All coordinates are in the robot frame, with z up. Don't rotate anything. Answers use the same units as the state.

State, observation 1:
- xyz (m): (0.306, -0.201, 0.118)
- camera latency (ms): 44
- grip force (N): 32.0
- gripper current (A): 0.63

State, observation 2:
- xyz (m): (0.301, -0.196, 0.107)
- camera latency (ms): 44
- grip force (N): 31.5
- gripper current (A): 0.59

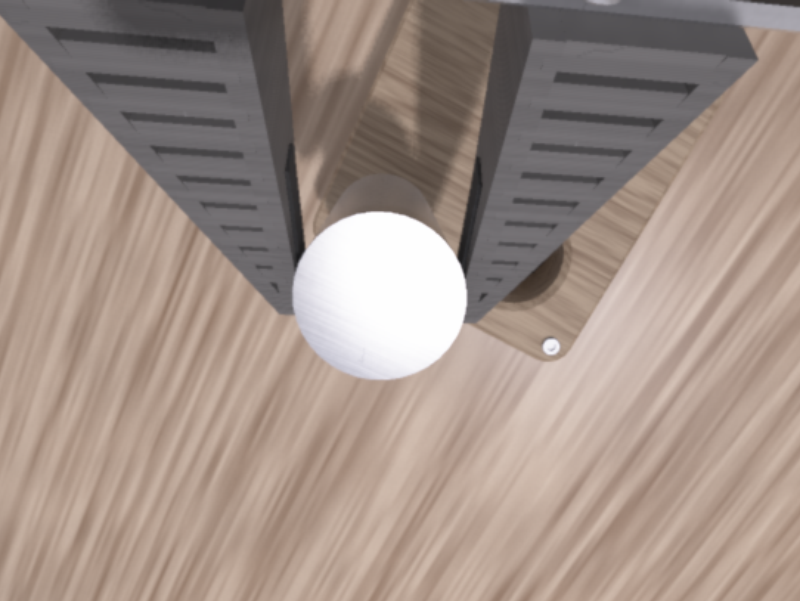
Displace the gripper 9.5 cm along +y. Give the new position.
(0.301, -0.101, 0.107)
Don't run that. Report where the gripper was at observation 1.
(0.306, -0.201, 0.118)
